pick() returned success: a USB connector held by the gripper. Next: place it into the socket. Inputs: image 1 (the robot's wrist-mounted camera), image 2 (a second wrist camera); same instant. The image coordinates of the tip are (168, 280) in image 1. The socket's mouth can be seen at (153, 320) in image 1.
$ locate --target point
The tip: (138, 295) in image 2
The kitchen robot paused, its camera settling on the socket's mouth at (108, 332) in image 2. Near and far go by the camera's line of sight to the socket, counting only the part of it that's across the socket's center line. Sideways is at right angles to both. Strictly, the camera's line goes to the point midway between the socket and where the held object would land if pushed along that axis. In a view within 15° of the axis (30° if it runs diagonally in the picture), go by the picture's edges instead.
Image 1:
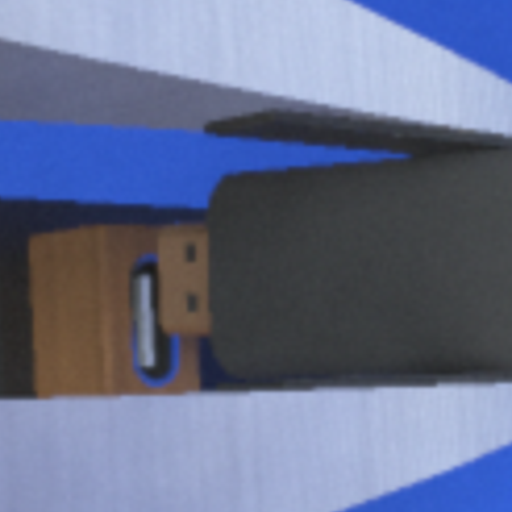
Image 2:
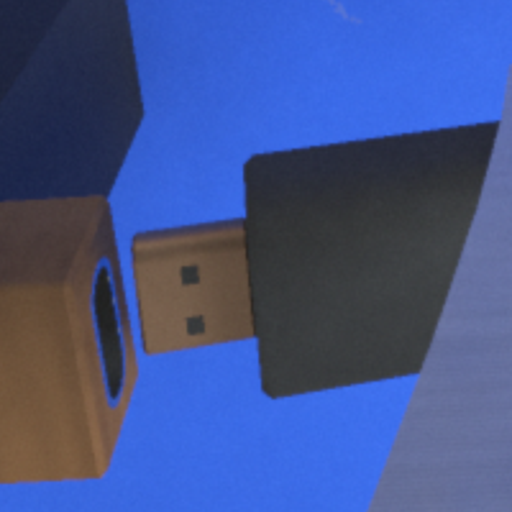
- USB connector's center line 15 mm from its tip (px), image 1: (330, 271)
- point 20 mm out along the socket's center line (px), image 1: (333, 301)
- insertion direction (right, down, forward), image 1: [-0.79, 0.05, 0.62]
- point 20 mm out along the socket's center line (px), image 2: (427, 314)
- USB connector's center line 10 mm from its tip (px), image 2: (300, 269)
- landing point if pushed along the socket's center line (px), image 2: (100, 297)
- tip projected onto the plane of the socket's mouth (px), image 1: (149, 282)

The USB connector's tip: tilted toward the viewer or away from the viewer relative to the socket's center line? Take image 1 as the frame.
toward

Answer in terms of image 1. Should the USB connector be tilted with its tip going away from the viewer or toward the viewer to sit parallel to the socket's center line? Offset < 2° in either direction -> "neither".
away

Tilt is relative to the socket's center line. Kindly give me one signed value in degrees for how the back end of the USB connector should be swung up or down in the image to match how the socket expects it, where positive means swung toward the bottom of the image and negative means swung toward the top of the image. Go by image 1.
-3°

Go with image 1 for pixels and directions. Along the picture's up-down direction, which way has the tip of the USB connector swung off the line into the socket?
Upward

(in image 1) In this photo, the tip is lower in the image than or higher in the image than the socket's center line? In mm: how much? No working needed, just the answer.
2.9 mm higher

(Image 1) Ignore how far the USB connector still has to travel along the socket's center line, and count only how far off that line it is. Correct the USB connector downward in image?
Yes

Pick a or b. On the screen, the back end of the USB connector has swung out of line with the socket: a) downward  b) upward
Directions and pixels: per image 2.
b

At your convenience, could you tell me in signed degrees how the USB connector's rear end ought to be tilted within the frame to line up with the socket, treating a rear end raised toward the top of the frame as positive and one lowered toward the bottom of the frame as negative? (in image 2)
-5°
